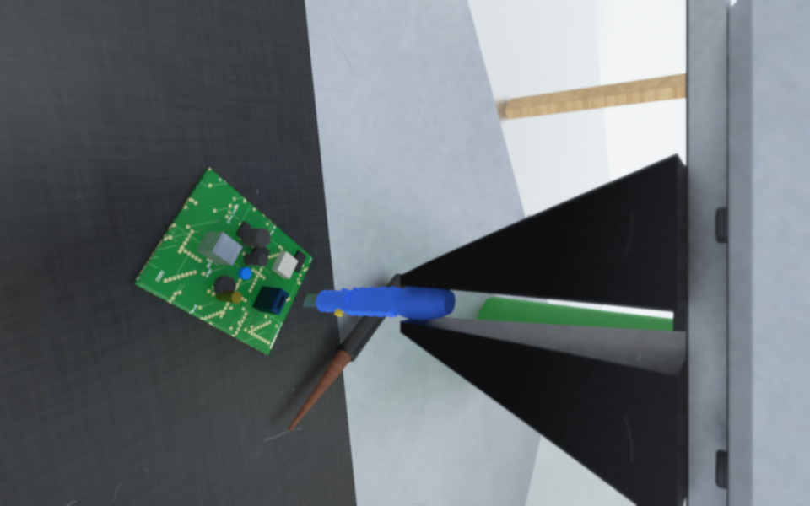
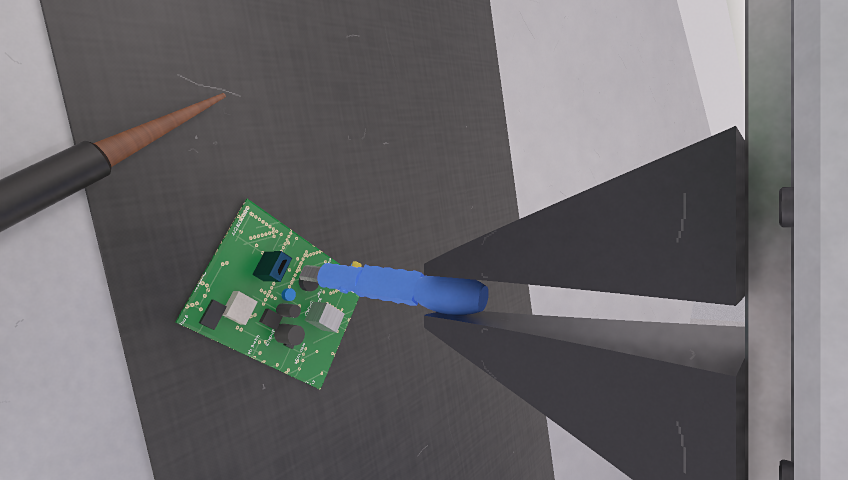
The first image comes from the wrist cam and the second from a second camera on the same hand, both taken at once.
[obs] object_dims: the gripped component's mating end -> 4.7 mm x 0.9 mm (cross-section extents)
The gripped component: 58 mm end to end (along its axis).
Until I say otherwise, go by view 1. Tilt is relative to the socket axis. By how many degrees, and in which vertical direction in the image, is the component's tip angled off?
4° down

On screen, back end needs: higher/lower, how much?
Lower, 4°

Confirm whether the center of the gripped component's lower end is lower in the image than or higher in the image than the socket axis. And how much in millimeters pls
higher, 1 mm

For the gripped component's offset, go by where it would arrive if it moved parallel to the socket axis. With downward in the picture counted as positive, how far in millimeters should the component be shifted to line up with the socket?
+1 mm

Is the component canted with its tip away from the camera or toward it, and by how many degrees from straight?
Tip away from the camera, 9°

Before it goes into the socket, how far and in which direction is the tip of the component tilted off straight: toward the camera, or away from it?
9° away from the camera

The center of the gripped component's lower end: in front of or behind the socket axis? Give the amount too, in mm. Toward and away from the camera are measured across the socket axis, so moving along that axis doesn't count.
0 mm
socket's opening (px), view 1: (281, 301)
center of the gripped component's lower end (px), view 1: (305, 300)
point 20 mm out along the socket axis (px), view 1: (325, 307)
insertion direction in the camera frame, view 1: [-0.85, -0.04, 0.53]
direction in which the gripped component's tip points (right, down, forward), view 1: [-0.76, 0.07, 0.65]
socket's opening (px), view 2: (281, 266)
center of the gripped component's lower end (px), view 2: (302, 271)
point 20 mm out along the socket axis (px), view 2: (322, 266)
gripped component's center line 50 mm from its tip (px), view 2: (454, 294)
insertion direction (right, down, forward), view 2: [-0.75, 0.04, 0.66]
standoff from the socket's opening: 11 mm
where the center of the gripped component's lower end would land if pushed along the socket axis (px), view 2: (280, 271)
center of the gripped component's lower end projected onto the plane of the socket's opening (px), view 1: (282, 297)
